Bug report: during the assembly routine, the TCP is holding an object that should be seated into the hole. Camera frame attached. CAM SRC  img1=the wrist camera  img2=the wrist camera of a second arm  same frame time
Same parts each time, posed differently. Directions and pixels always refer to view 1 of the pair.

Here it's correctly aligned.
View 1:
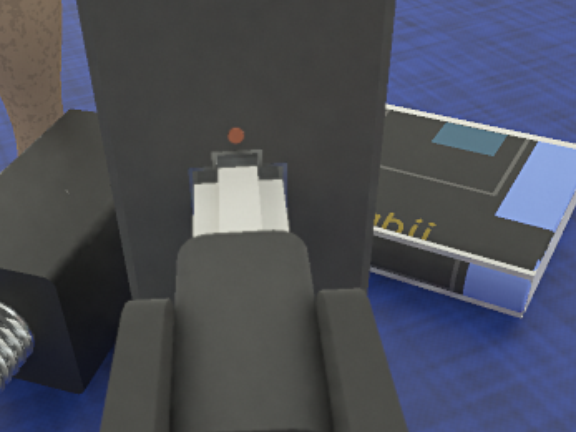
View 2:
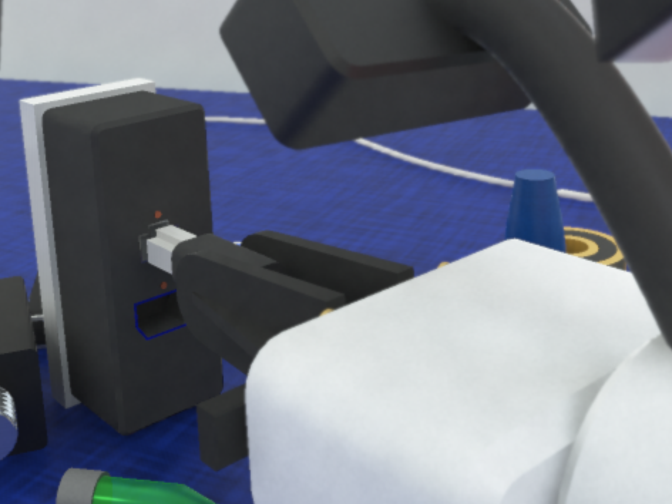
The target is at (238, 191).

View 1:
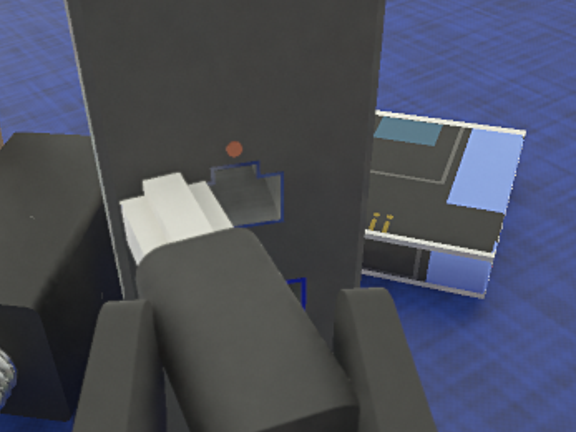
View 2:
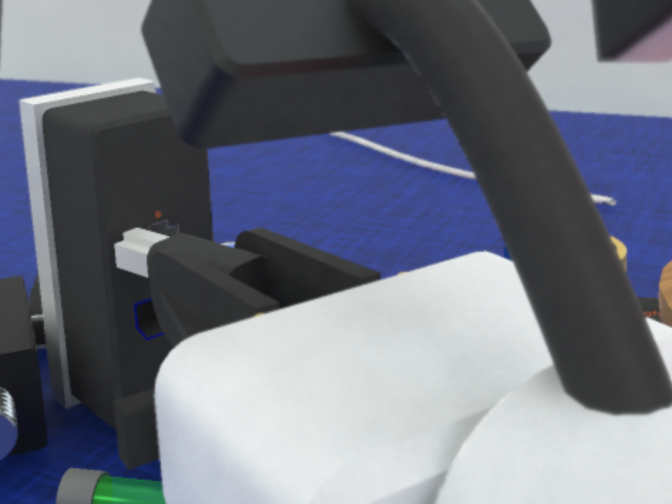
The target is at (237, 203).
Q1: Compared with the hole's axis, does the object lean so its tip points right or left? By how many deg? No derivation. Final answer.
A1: 9° left

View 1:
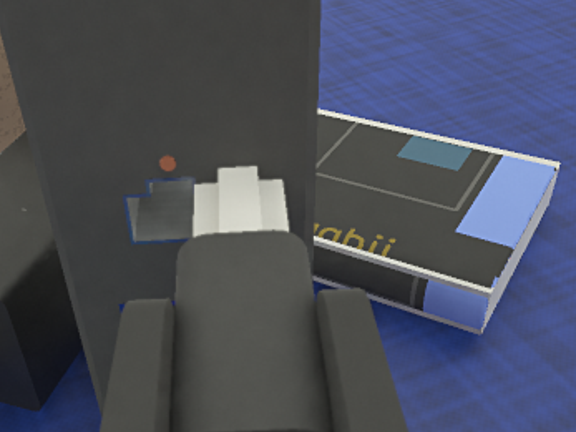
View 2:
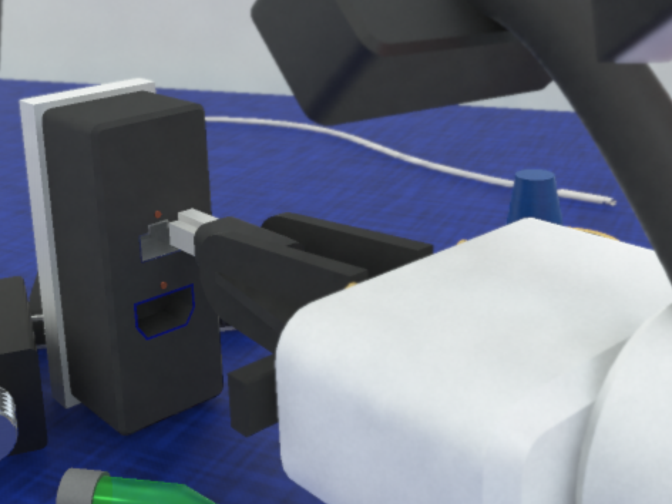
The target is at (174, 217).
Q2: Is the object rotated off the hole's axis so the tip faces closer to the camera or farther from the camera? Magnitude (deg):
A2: 0°
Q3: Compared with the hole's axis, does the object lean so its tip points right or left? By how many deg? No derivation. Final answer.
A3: 0°

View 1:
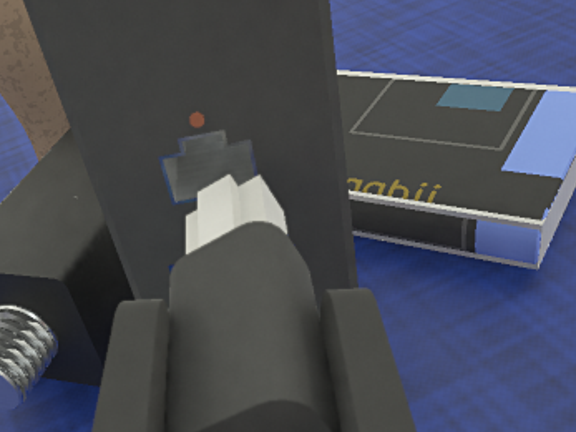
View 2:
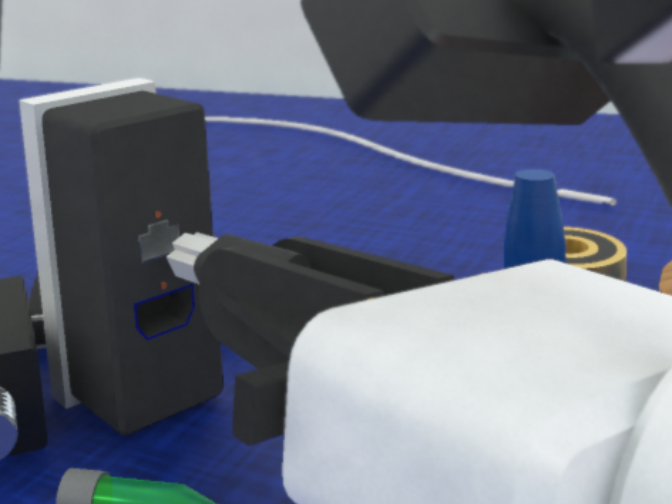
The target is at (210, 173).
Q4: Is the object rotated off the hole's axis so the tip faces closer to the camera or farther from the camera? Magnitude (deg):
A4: 4° farther
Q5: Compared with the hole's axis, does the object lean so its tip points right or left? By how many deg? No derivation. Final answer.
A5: 1° left
